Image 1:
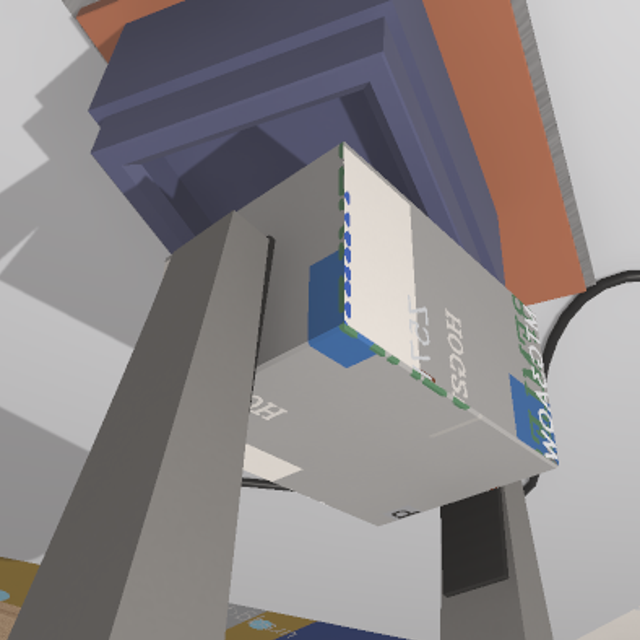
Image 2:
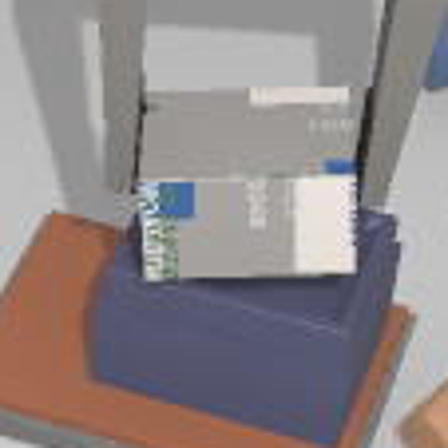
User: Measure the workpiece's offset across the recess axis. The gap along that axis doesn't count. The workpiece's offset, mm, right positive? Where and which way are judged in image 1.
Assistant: 8.1 mm
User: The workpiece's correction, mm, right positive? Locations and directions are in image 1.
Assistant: -8.1 mm
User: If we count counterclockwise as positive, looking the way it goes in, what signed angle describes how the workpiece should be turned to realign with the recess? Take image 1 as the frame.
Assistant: -18°
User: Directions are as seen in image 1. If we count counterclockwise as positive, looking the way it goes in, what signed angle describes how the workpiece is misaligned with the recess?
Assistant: 18°
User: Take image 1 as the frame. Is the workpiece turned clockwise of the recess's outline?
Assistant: No.
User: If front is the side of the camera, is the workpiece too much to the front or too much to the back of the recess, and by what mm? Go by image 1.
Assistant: Too much to the front, 3.8 mm.
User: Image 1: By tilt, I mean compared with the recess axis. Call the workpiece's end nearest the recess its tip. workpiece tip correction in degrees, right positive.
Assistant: 3
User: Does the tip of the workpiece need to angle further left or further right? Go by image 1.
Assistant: Further right
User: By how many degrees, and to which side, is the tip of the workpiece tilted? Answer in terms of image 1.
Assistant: 3° to the left
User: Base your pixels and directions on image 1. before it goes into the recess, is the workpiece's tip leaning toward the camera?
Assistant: yes
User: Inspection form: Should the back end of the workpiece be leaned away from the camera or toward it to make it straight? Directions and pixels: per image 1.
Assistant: The back end should be leaned 7° toward the camera.
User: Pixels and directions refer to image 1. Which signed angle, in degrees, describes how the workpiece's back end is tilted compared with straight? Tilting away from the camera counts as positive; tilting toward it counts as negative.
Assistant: +7°
